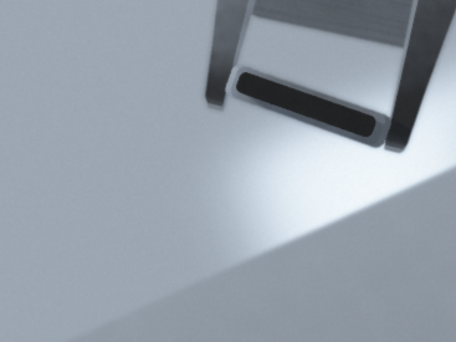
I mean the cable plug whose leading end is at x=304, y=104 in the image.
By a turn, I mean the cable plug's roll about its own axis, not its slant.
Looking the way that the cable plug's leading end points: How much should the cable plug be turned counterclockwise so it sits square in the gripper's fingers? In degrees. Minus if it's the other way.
-6
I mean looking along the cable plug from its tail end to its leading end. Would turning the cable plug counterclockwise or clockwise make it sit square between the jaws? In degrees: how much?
Clockwise, 6°
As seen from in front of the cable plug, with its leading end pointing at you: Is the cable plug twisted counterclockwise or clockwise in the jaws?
Clockwise
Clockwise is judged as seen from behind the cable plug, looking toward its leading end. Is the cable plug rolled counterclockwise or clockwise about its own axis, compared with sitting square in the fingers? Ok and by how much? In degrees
Counterclockwise, 6°
